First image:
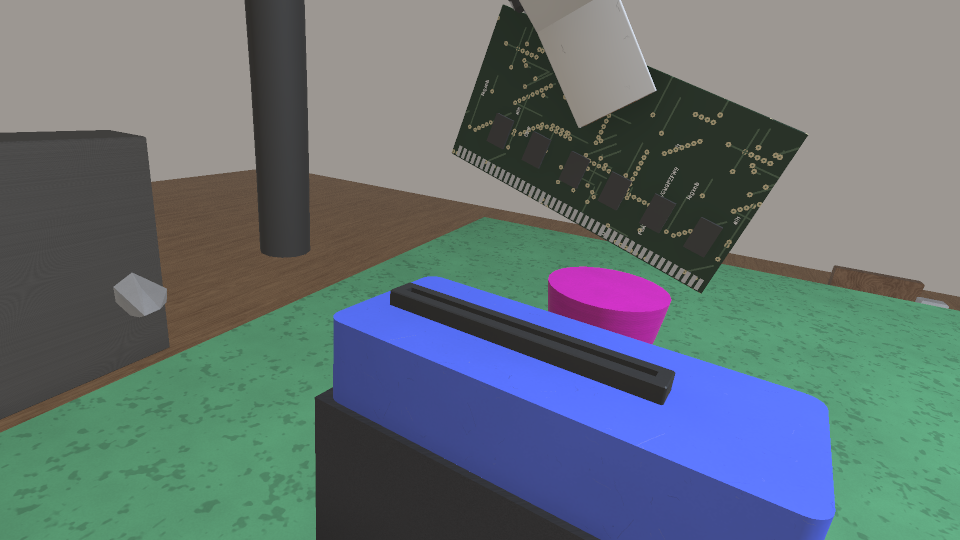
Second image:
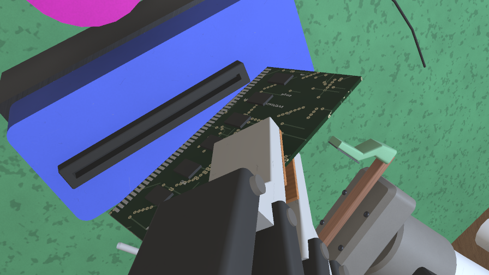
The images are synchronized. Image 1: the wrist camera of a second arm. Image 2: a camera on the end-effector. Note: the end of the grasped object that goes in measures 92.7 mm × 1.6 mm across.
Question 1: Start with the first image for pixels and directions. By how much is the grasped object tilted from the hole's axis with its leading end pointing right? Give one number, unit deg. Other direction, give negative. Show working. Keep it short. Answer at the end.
Leading end at (565,216)
30 mm back along its center line: (608,127)
If it were straight, that would be at (581,119)
The difference has a component of 28.1 px right
At about 3.43 px/mm, that's 28.1 / 3.43 = 8.2 mm
Its tail end leans asin(8.2 / 30) = 16° that way, so its leading end points left
Answer: -16

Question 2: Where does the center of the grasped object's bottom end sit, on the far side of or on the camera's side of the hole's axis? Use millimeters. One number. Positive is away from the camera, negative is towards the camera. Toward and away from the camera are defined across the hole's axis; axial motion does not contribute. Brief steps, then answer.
The first image: leading end at (565,216), hole at (517,325)
The second image: leading end at (198,132), hole at (161,123)
Let g be the gap along the axis, d the offset away from the first image's camera, and s the offset to the right in the first image
s ≈ 10.6 mm
In the first image it looks 36.4 mm out along the axis: 0.91 g + 0.42 d - 0.01 s = 36.4
In the second image it looks 11.7 mm out along the axis: 0.44 g - 0.87 d - 0.24 s = 11.7
Solving: g = 38.7 mm, d = 3.2 mm
Answer: 3.2

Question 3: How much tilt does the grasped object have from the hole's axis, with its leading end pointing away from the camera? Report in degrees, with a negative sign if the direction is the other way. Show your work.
If it were straight, the grasped object would be seen about 78° from end-on
It's seen about 72° from end-on
Its tail end leans 78 - 72 = 6° towards the camera, so its leading end points away from the camera
Answer: 6

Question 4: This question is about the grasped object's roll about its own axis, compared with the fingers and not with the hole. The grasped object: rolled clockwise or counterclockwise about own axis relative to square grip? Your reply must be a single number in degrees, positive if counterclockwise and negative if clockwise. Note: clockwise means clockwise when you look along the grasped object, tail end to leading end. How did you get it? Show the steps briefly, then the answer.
Across its leading end, its midline runs from (457,156) to (694,289)
Square in the fingers, that would run from (445,159) to (695,279)
So it's rolled about 12° clockwise
Answer: -12

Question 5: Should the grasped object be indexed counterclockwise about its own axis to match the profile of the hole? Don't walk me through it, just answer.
no

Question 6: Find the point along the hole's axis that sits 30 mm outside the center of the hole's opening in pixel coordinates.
(528,241)

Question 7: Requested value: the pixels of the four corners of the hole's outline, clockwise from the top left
(406,290), (412,287), (656,371), (653,375)

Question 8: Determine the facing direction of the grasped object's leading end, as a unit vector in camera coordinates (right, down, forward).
[-0.34, 0.82, 0.46]

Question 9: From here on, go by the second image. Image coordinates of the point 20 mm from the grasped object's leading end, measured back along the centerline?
(230,142)

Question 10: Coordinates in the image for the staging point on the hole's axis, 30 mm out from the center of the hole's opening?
(181,147)

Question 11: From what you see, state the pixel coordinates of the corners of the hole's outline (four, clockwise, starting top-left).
(72,172), (238,73), (240,79), (77,178)

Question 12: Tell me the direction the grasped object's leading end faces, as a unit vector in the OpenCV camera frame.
[-0.68, -0.21, 0.70]

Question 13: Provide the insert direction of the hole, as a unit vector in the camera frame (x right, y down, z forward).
[-0.46, -0.38, 0.80]

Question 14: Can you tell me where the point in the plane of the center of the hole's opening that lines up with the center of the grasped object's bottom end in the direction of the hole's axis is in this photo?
(170,103)

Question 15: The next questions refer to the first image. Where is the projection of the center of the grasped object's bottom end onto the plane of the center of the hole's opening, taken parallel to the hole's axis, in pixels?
(548,326)

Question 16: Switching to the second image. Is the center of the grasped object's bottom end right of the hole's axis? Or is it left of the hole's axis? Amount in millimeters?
5.2 mm right

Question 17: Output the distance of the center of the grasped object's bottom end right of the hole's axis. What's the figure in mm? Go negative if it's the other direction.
5.2
